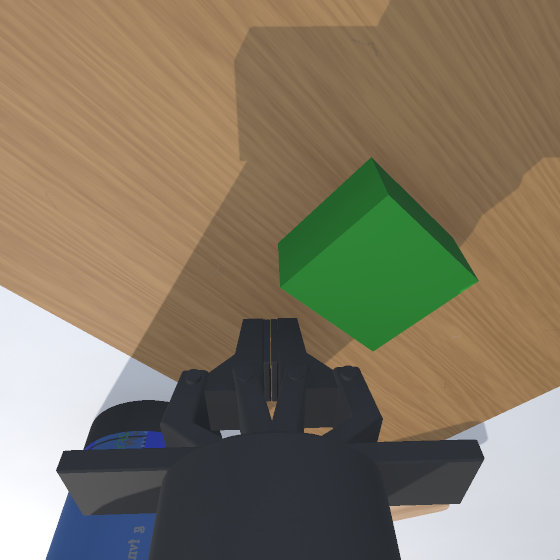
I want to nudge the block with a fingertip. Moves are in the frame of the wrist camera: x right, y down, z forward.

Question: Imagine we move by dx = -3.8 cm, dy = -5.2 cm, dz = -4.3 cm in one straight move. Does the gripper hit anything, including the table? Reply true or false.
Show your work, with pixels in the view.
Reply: Path of the gripper's tip: [270, 338] to [118, 156]
Height above the table: 1.1 cm to 1.1 cm
Nothing is in the way.
Answer: false
